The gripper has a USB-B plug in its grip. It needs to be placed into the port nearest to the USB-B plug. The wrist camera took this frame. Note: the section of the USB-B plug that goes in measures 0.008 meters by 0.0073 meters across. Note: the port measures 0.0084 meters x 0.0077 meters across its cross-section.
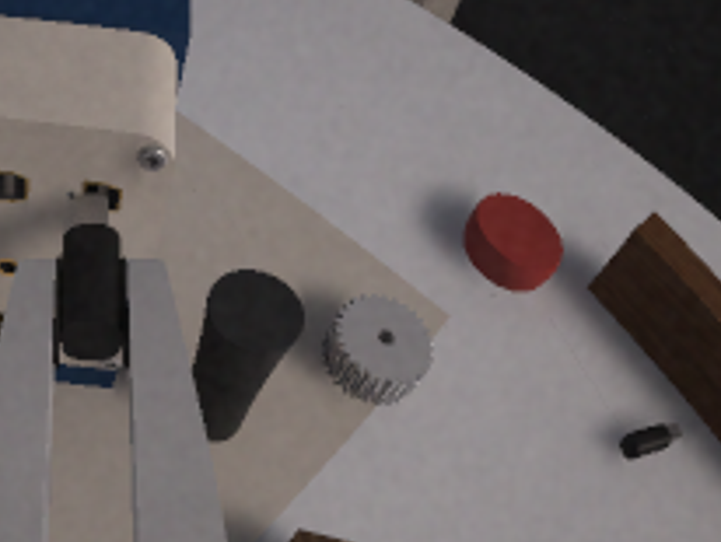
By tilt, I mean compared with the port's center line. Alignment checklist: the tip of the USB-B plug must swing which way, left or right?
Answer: right
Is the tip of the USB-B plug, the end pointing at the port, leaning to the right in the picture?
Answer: No
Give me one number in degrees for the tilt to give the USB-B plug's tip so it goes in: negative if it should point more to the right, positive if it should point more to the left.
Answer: -4°
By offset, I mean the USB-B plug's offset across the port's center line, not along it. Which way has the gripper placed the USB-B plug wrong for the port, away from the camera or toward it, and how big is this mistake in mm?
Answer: Away from the camera, 2.4 mm.
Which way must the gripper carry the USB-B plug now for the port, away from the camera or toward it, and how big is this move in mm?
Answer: Toward the camera, 2.4 mm.
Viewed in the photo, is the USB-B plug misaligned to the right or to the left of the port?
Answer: Left
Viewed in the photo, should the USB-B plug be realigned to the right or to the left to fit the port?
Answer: Right
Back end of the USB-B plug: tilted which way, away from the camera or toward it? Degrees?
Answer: Toward the camera, 6°
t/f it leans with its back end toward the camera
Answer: true
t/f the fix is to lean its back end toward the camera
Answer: false
